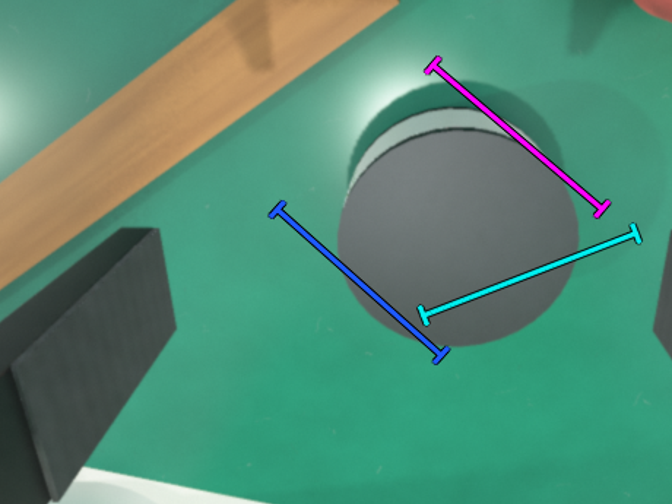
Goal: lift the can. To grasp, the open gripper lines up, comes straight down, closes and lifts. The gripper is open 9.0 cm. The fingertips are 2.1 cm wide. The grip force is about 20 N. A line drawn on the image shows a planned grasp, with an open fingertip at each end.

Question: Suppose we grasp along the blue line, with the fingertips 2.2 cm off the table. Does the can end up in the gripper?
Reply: No
